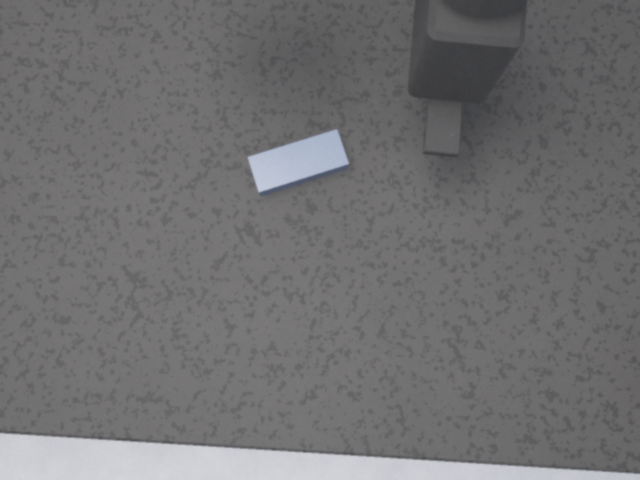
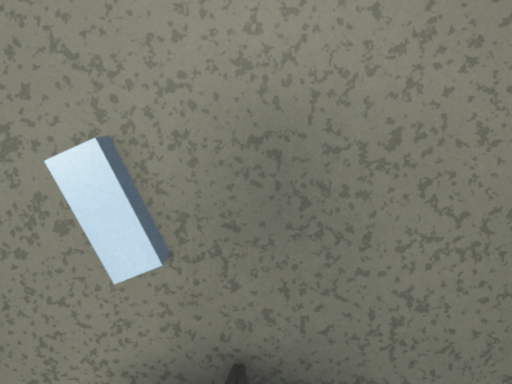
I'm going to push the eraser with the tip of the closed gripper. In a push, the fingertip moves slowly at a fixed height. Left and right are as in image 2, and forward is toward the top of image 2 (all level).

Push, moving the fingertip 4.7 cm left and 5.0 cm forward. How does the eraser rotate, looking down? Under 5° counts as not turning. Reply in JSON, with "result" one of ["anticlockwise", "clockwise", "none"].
{"result": "clockwise"}
